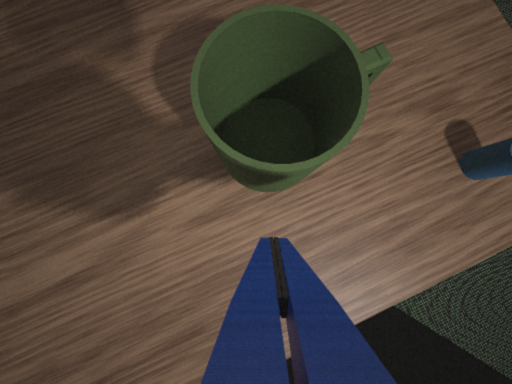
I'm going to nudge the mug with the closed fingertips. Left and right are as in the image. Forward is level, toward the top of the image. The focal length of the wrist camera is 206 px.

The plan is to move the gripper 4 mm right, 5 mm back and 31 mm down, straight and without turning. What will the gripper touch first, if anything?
Nothing

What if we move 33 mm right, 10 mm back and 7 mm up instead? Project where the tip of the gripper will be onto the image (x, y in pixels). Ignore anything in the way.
[349, 271]

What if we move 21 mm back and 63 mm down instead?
[265, 262]
